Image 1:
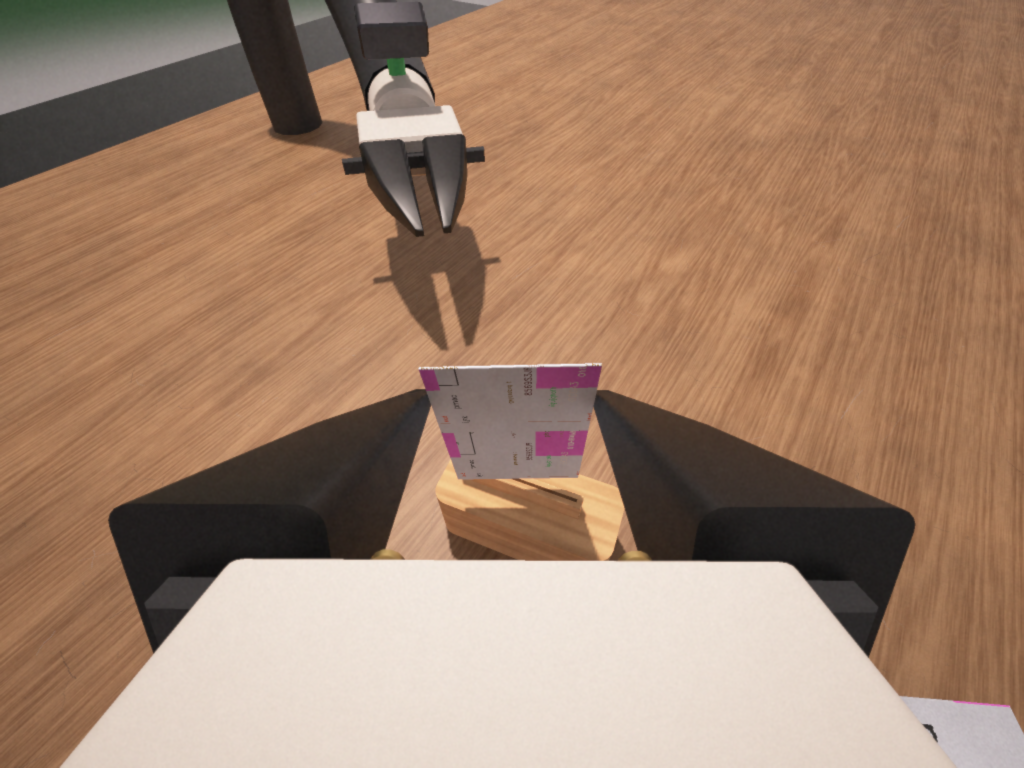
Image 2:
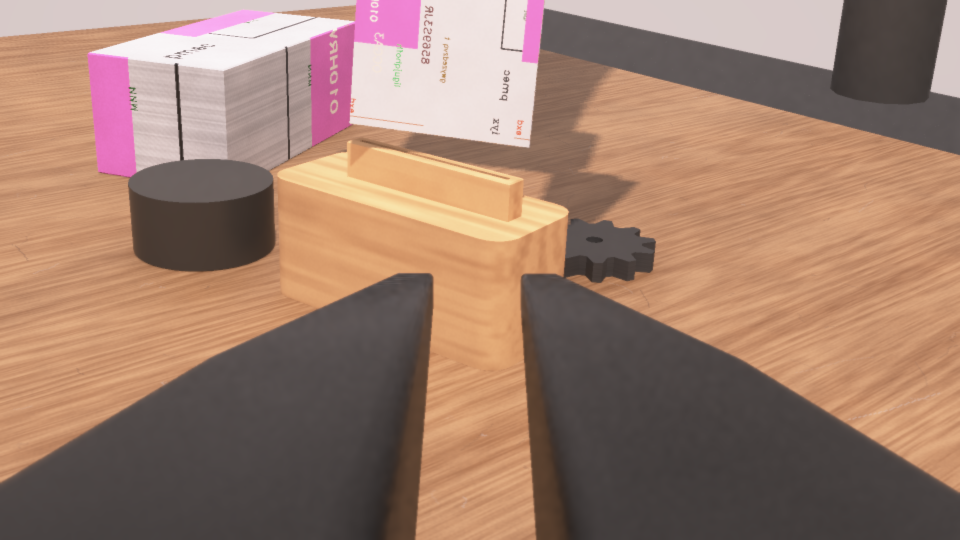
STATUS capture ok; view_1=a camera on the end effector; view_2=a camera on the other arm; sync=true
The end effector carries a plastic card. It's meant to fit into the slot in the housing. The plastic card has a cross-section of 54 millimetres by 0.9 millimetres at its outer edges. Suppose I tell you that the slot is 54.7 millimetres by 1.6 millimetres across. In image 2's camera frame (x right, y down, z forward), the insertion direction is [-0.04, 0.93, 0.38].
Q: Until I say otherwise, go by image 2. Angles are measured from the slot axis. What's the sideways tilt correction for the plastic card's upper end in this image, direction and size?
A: Left, 3°
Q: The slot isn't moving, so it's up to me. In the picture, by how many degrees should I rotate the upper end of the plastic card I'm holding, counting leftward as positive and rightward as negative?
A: 3°
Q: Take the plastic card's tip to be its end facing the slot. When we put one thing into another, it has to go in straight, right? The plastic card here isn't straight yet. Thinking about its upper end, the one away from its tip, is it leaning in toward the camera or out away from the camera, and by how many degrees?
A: Out away from the camera, 5 degrees.
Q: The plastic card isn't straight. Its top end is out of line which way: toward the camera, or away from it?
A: away
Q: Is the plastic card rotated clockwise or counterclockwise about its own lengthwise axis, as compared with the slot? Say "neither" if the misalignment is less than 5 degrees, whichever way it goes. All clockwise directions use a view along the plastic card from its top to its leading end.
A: counterclockwise
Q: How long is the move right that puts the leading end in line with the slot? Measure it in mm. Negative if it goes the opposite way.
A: -1.6
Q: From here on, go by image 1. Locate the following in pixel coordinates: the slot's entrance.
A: (520, 480)
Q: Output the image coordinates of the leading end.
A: (517, 477)
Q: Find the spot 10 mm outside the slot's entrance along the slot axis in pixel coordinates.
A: (520, 470)
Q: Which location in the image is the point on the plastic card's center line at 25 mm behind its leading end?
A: (516, 454)
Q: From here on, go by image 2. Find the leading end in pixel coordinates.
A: (438, 135)
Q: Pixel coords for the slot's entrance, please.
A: (431, 158)
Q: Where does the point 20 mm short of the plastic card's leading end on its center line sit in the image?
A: (443, 66)
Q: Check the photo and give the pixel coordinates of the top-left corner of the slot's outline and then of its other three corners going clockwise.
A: (361, 141), (364, 140), (508, 177), (505, 179)
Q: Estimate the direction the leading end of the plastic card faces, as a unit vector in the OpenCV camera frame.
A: [-0.09, 0.95, 0.29]
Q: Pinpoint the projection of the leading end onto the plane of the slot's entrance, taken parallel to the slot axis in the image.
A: (437, 157)
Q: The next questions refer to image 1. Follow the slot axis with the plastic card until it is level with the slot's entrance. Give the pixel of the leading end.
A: (517, 484)
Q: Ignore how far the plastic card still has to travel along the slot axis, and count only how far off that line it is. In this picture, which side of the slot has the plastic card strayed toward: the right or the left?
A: It has strayed toward the left.
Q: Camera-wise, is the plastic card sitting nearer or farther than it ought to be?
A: nearer
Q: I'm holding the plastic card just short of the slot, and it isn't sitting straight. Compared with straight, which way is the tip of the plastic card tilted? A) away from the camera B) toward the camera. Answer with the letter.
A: A
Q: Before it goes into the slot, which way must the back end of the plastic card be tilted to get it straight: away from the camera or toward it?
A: The back end must be tilted 5° away from the camera.
